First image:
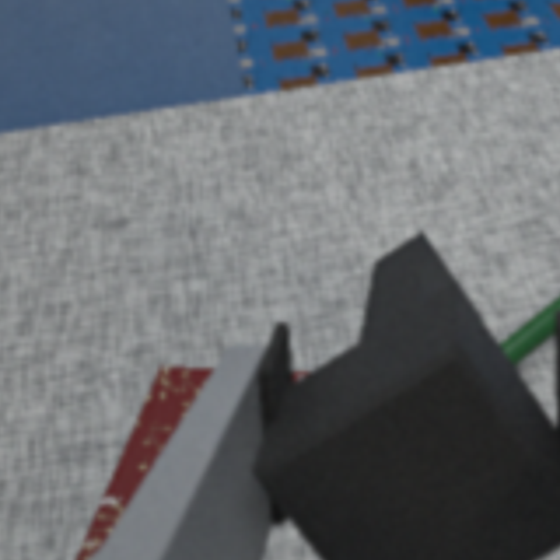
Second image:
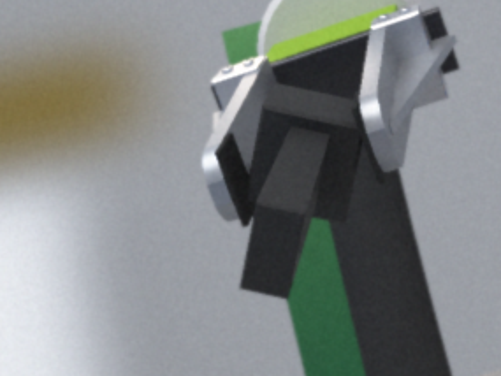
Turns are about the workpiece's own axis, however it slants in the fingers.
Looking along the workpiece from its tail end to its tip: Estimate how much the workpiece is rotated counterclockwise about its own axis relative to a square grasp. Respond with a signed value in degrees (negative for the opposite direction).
31
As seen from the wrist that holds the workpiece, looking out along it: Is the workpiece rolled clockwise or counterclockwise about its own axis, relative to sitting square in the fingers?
Counterclockwise
